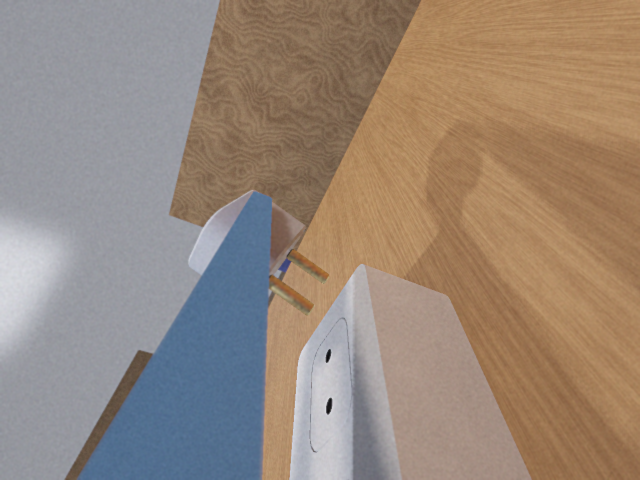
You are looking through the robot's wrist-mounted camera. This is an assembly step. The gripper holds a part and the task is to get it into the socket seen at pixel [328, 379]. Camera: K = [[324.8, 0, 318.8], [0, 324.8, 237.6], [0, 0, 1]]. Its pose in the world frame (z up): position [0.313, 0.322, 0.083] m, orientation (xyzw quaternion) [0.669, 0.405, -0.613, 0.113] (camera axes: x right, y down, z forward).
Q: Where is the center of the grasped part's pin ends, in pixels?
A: (319, 294)
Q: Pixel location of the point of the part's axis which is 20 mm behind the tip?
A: (272, 260)
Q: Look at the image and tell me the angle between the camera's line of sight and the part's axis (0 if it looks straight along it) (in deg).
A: 83.9
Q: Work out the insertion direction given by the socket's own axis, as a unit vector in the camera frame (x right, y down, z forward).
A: [0.91, 0.35, 0.22]
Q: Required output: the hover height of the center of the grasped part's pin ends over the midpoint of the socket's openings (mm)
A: 13.5
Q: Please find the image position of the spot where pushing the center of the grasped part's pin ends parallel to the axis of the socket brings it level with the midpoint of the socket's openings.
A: (354, 305)
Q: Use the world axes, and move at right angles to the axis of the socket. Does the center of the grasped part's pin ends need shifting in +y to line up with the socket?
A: No
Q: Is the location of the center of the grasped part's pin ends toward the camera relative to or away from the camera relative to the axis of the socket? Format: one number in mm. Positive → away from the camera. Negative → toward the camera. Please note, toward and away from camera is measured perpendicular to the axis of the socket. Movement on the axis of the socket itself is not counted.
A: -5.9
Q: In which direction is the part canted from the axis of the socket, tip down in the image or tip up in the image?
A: Down
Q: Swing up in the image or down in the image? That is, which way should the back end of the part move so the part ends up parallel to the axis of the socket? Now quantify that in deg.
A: 17.7° down
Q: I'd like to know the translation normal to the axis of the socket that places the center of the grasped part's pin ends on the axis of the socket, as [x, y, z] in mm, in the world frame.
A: [19.3, -19.0, 0.0]
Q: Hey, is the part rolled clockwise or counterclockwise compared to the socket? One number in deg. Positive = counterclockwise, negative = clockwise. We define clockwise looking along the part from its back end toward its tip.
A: 0.0
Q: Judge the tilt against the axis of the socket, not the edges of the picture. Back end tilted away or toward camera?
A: away
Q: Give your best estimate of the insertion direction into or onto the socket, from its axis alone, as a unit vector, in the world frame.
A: [0.00, 0.00, -1.00]
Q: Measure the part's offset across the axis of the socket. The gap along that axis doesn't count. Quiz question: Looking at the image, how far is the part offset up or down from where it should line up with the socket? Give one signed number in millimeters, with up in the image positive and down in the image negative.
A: +26.4 mm
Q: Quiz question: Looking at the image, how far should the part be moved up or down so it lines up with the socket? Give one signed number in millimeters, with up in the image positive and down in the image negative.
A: -26.4 mm
